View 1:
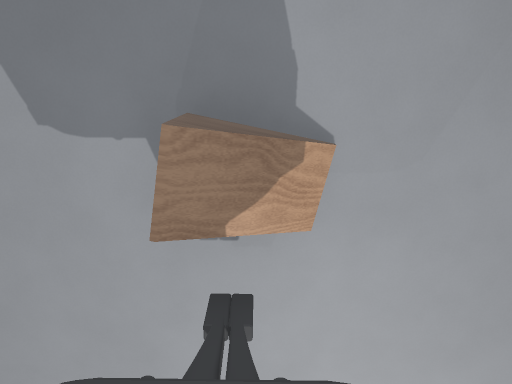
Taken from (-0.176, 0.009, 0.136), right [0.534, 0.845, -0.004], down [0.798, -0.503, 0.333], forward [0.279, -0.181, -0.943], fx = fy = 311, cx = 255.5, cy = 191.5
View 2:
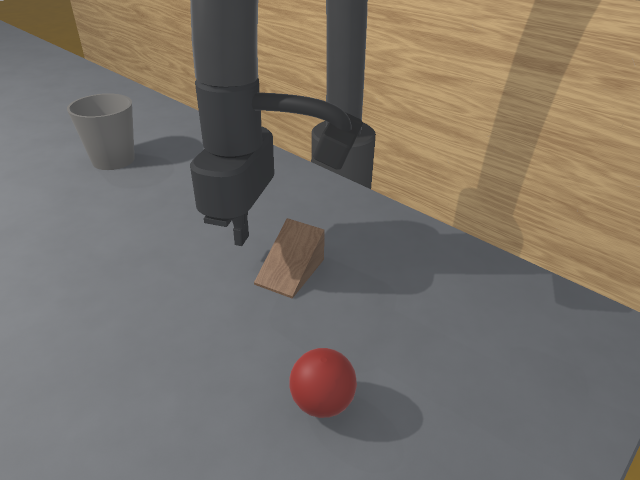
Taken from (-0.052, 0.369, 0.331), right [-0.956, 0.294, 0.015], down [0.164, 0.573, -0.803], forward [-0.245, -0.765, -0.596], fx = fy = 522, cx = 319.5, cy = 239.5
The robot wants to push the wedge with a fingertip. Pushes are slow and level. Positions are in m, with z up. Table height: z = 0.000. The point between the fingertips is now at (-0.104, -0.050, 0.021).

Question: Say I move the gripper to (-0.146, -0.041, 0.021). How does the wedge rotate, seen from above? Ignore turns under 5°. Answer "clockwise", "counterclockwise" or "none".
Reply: clockwise

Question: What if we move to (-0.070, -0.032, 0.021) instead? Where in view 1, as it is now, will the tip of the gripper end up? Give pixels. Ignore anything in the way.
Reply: (303, 336)

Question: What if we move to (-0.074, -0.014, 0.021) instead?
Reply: (333, 312)
